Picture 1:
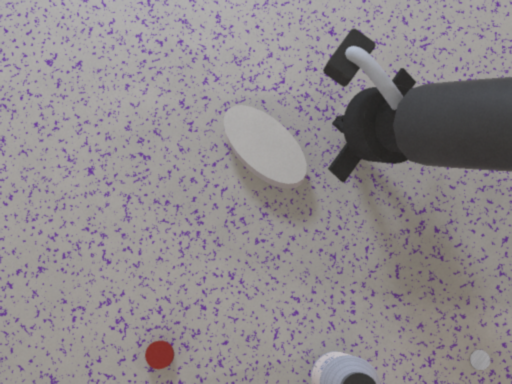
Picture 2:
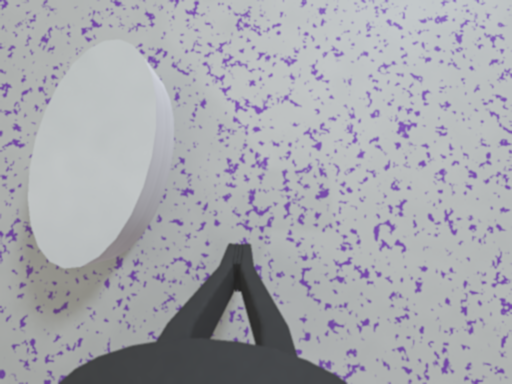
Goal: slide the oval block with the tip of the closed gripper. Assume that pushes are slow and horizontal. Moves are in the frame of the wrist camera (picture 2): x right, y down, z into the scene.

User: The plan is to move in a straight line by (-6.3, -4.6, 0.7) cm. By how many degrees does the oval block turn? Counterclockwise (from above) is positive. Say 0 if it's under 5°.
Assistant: 0
